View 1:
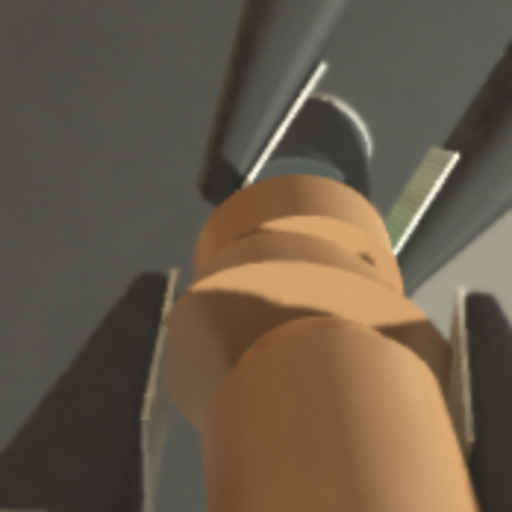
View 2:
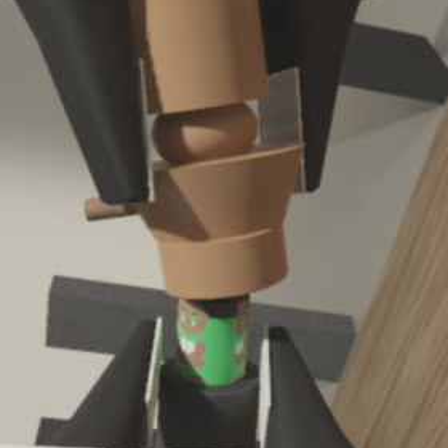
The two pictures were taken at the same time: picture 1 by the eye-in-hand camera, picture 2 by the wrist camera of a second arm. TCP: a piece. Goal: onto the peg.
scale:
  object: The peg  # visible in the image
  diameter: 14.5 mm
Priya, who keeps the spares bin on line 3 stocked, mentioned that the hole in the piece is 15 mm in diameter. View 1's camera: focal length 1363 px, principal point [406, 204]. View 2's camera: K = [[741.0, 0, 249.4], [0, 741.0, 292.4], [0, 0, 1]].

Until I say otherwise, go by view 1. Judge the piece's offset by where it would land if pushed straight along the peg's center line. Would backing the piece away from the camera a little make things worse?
No

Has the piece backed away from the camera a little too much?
No

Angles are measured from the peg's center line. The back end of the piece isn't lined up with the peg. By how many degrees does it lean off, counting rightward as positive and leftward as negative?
+9°

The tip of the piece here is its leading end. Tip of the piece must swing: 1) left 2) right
2

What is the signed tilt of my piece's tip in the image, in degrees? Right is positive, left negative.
-9°

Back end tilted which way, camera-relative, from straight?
Away from the camera.
